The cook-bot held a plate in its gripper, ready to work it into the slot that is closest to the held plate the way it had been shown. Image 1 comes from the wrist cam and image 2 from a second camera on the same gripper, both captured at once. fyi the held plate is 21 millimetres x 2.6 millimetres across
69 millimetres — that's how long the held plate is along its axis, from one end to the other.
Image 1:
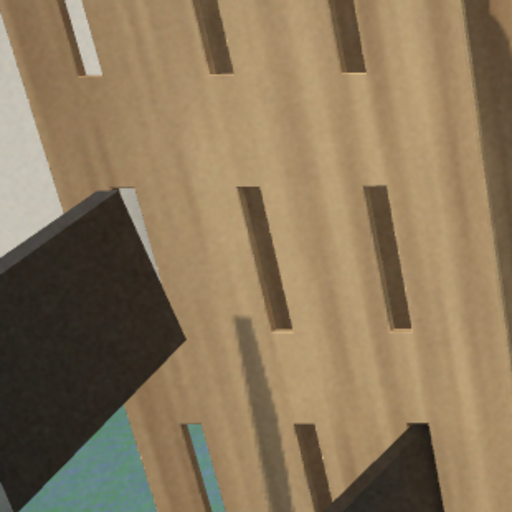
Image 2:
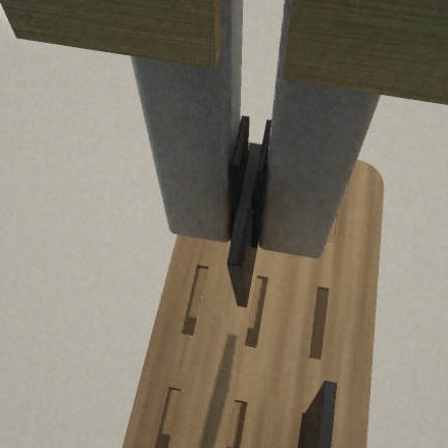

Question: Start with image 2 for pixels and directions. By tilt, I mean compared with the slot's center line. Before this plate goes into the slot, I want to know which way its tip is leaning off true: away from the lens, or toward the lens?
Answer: Away from the lens

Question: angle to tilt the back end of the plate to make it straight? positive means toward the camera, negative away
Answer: -14°

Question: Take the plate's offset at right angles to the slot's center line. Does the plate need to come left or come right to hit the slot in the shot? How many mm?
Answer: Right, 3.6 mm

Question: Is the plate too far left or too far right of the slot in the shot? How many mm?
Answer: Left, 3.6 mm

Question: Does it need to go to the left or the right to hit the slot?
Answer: right

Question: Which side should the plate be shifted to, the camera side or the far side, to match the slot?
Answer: The camera side, 4.1 mm.

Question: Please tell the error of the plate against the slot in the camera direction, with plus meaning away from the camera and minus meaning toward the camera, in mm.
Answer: +4.1 mm

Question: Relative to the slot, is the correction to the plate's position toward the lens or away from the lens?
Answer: Toward the lens
